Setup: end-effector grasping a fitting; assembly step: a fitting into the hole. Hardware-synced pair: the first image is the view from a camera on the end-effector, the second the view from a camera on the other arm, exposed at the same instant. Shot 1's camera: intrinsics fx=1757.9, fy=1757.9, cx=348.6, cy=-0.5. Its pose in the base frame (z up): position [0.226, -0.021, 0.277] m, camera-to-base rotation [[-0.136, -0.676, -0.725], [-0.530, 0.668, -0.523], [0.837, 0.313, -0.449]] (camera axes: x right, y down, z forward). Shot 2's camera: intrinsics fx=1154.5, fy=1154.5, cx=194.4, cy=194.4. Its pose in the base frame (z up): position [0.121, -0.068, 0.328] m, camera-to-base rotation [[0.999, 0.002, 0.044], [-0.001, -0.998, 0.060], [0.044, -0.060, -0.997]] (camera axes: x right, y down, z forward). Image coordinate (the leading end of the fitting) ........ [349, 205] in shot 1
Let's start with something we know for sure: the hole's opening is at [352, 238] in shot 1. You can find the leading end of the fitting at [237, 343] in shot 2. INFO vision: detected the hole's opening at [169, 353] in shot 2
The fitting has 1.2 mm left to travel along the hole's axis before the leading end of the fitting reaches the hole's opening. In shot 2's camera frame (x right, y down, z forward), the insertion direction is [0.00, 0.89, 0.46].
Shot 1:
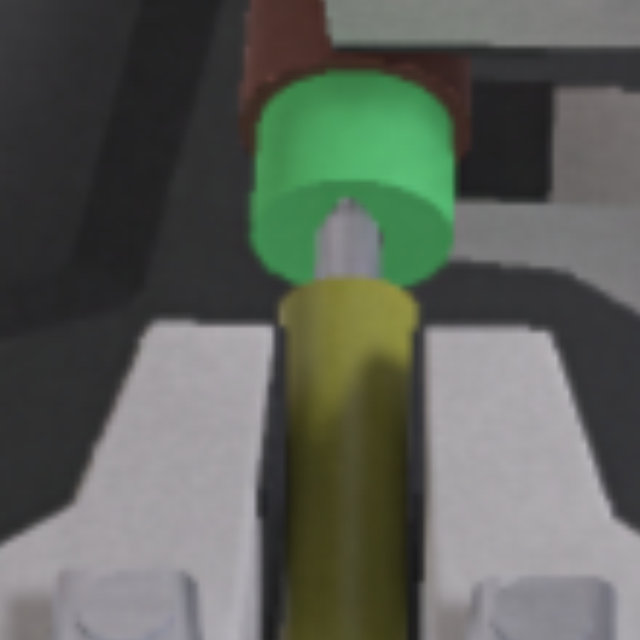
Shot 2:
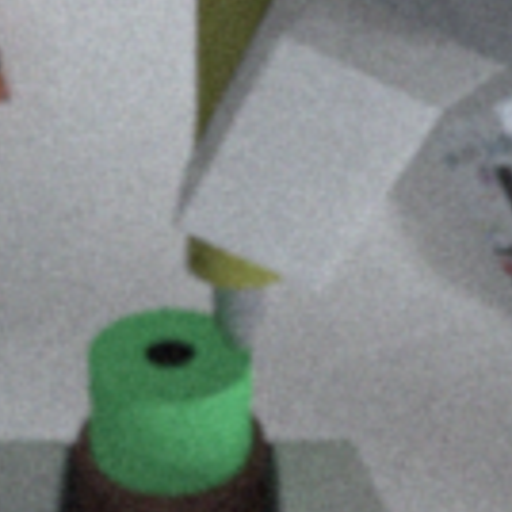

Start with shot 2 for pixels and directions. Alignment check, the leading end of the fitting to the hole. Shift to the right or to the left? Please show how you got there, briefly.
Tip at [237, 343], hole at [169, 353]
Gap along the axis ≈ 1.2 mm
Pushed straight in, it lands at [236, 355]
Its miss has a component of 67.1 px to the right
Scale that way ≈ 11.48 px/mm
Offset = 67.1 / 11.48 = 5.8 mm
Answer: Left
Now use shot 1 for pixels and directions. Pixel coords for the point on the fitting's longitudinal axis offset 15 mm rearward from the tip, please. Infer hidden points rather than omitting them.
[347, 402]
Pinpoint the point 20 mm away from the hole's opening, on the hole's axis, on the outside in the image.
[345, 500]
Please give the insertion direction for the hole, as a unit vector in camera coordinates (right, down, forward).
[0.02, -0.75, 0.66]
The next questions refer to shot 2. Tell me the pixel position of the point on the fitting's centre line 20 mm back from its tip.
[241, 134]
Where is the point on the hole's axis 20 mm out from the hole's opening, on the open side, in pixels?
[167, 144]
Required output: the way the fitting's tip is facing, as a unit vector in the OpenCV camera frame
[0.00, 0.88, 0.48]
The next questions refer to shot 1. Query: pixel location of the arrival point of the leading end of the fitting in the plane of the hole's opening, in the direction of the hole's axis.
[349, 191]
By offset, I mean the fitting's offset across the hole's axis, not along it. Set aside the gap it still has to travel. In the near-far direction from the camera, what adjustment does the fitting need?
Move it farther from the camera.
